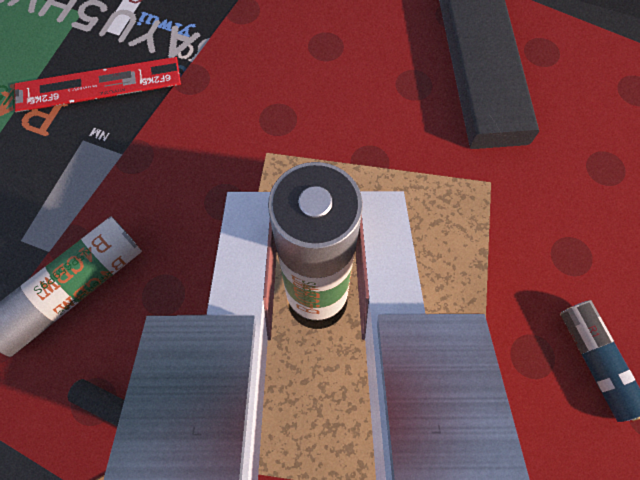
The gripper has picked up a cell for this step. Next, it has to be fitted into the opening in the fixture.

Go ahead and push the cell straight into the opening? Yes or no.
Yes. It's lined up and straight, so slide it straight in.

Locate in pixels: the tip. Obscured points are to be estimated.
(316, 289)

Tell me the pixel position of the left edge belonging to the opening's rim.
(287, 299)

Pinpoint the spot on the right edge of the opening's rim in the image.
(347, 299)

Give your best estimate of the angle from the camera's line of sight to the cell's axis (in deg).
16

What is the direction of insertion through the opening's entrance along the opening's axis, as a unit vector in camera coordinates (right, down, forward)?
[-0.01, 0.36, 0.93]

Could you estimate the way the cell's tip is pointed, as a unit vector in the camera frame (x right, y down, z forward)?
[-0.01, 0.36, 0.93]

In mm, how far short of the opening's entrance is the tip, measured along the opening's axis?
Unclear from nearly end-on: probably 0 to 18 mm. A look from the side would help.

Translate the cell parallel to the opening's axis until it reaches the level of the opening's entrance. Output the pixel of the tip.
(316, 298)
